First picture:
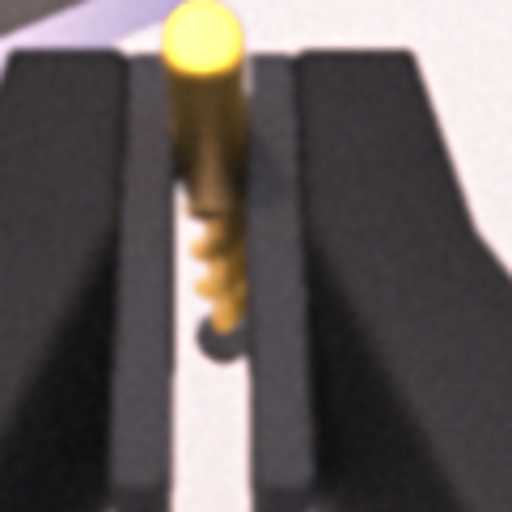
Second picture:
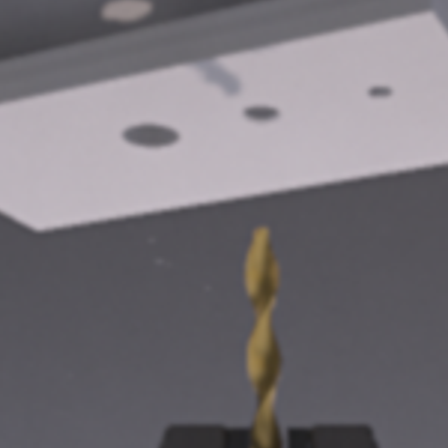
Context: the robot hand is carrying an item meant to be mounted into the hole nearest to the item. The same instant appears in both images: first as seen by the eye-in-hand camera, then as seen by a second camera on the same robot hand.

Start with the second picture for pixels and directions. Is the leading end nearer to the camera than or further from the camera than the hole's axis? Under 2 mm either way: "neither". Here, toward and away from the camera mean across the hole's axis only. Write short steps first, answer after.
Leading end at (261, 232), hole at (260, 114)
Gap along the axis ≈ 14.3 mm
Pushed straight in, it lands at (261, 113)
Its miss has a component of 1.8 px nearer to the camera
Scale that way ≈ 3.6 px/mm
Offset = 1.8 / 3.6 = 0.5 mm
Answer: neither
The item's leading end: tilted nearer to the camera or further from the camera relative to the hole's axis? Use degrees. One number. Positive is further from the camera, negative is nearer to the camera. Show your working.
If it were straight, the item would be seen about 71° from end-on
It's seen about 73° from end-on
Its tail end leans 73 - 71 = 2° further from the camera, so its leading end points nearer to the camera
Answer: -2
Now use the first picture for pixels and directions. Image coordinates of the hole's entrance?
(224, 336)
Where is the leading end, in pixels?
(223, 303)
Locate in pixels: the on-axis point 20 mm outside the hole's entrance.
(225, 278)
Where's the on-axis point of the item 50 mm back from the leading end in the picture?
(205, 68)
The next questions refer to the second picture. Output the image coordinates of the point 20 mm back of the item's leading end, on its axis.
(265, 407)
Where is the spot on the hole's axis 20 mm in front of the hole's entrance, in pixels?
(260, 282)
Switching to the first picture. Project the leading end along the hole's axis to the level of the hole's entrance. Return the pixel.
(222, 343)
